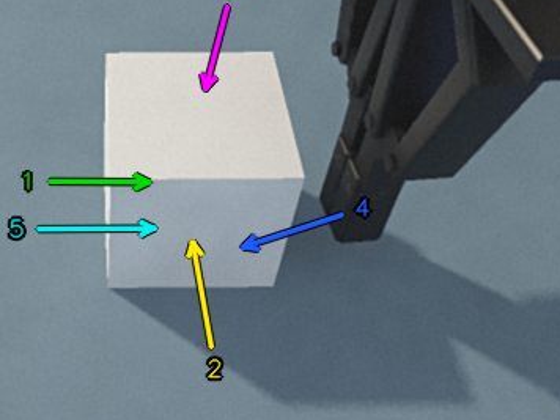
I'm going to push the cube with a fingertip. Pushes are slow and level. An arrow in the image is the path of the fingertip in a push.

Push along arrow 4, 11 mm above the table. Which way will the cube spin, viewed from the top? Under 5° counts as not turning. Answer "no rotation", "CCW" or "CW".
CW

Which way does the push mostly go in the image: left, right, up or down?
left
